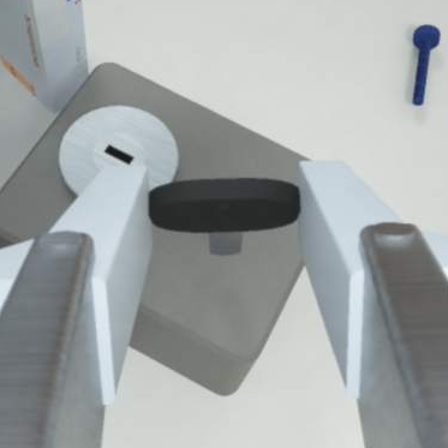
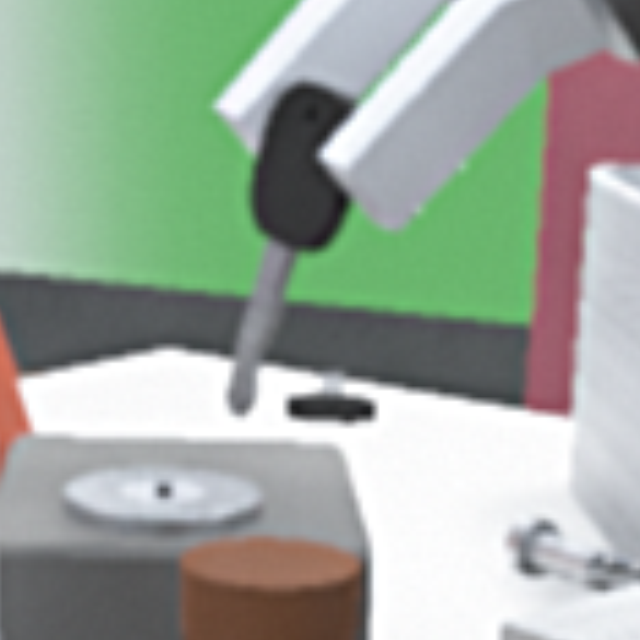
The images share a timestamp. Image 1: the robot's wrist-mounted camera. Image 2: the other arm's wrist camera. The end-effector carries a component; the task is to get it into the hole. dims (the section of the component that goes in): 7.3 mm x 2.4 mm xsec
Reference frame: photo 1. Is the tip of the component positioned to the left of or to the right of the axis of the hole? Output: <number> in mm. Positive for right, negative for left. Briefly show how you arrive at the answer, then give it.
Lower end at [224, 250], hole at [119, 154]
Gap along the axis ≈ 4.1 mm
Pushed straight in, it lands at [222, 257]
Its miss has a component of 113.5 px right
Scale that way ≈ 4.05 px/mm
Offset = 113.5 / 4.05 = 28.0 mm
So: 28.0
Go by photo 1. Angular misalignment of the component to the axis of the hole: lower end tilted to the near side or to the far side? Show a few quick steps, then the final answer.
Lower end at [224, 250]
50 mm back along its center line: [224, 198]
If it were straight, that would be at [258, 137]
The difference has a component of 59.3 px to the near side
At about 5.14 px/mm, that's 59.3 / 5.14 = 11.5 mm
Its rear end leans asin(11.5 / 50) = 13° that way, so its lower end points to the far side
So: Far side
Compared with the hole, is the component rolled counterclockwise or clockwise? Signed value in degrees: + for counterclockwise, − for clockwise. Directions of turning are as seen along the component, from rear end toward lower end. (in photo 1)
29
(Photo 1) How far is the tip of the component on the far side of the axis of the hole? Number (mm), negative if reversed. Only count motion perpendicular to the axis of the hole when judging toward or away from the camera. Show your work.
Photo 1: lower end at [224, 250], hole at [119, 154]
Photo 2: lower end at [235, 417], hole at [163, 491]
Let g be the gap along the axis, d the offset away from photo 1's camera, and s the offset to the right in photo 1
s ≈ 28.0 mm
In photo 1 it looks -23.1 mm out along the axis: 0.51 g + 0.85 d - 0.13 s = -23.1
In photo 2 it looks 12.7 mm out along the axis: 0.97 g - 0.1 d + 0.22 s = 12.7
Solving: g = 4.1 mm, d = -25.4 mm
So: -25.4
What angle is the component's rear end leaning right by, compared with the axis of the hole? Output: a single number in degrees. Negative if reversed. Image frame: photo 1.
-6
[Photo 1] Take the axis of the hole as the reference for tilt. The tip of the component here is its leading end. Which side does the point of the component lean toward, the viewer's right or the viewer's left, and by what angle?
The viewer's right, 6°
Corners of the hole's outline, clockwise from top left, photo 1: [108, 144], [134, 157], [129, 165], [103, 151]
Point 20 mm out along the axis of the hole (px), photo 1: [117, 110]
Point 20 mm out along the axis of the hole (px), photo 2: [163, 362]
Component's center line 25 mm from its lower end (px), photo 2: [276, 274]
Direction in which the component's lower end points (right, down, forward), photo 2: [-0.30, 0.89, 0.34]
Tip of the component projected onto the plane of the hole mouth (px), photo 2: [235, 441]
